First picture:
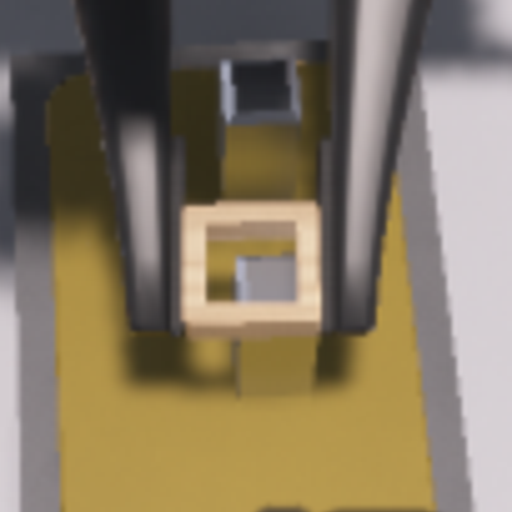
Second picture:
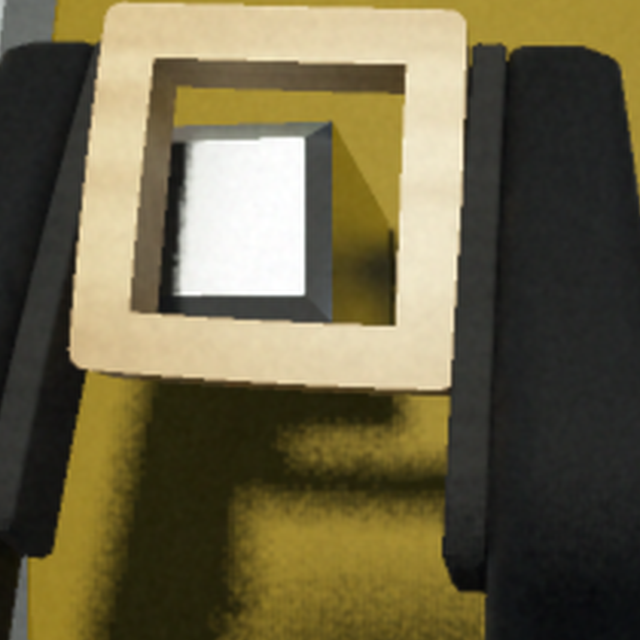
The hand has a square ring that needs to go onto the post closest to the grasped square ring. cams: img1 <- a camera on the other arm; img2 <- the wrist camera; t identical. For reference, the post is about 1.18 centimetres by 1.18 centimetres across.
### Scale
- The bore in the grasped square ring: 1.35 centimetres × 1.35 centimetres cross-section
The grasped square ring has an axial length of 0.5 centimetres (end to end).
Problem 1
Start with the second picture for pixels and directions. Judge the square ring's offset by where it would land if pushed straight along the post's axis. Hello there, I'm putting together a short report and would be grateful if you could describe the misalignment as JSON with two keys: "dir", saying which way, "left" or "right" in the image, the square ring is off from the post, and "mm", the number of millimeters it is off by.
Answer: {"dir": "right", "mm": 4}
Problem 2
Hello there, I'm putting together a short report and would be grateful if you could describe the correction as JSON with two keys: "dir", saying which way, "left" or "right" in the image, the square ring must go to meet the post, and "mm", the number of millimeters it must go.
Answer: {"dir": "left", "mm": 4}
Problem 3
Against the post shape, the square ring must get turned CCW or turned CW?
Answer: CCW
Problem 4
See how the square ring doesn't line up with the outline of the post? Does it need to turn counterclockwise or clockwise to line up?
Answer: counterclockwise
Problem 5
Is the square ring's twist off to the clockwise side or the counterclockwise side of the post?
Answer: clockwise
